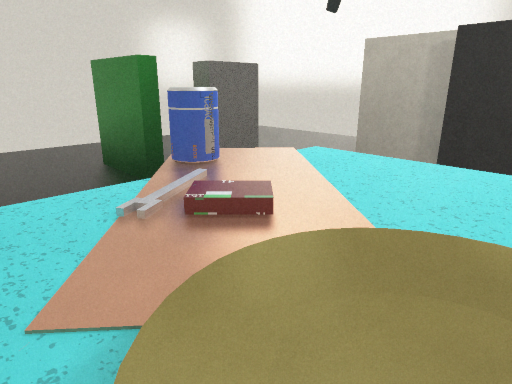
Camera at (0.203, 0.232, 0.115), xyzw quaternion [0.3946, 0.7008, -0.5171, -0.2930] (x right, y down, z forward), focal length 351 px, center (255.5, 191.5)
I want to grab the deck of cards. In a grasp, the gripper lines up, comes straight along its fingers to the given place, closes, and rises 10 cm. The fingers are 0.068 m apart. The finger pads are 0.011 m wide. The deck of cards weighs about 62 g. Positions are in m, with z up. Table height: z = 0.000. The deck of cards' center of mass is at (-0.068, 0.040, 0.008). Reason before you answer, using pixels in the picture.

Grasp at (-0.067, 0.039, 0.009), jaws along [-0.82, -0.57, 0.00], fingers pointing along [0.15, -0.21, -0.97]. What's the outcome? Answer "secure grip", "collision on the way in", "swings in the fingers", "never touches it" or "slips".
Open fingertips: (229, 186) and (228, 207)
Their height above the table: 0.009 m
Way in: clear.
The fingers overlap it by 0.009 m from their tips.
Width at the pads: 0.058 m
Once gripped, the pads press on it head-on.
Weight: about 62 g
Center of mass: (230, 196)
The pads can hold that.
Answer: secure grip
